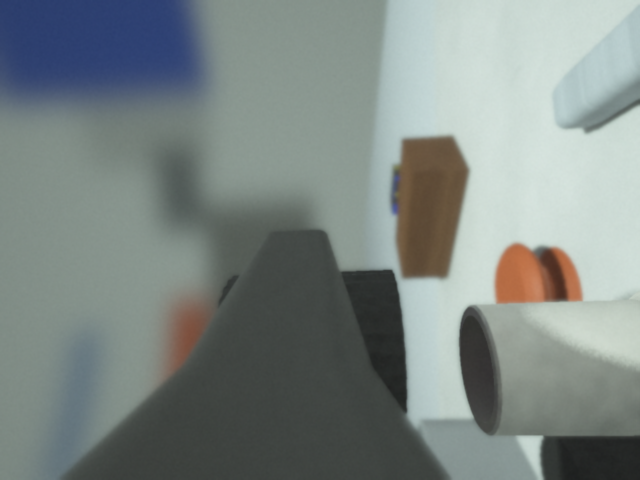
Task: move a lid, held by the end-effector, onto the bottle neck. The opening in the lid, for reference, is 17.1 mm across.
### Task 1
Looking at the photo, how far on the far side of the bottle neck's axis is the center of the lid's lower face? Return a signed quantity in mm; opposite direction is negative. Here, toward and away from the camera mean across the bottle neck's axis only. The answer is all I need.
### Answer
7

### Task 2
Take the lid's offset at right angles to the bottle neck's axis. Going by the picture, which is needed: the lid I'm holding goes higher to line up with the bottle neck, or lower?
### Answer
lower

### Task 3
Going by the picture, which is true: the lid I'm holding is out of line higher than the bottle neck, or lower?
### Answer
higher

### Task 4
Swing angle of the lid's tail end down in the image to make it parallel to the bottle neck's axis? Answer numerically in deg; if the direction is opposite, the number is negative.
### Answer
0

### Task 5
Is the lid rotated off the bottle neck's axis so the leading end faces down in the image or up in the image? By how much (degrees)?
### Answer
0°

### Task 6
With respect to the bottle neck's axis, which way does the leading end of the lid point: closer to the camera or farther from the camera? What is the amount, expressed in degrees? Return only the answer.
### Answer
0°
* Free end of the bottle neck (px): (475, 366)
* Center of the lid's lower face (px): (395, 345)
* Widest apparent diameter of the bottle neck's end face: 133 px
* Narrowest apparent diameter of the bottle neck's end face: 37 px
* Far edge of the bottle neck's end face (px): (459, 365)
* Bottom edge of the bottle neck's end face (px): (484, 434)
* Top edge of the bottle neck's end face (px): (467, 304)
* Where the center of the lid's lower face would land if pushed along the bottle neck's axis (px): (458, 344)
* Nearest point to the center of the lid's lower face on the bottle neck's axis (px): (403, 368)
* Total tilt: 0°
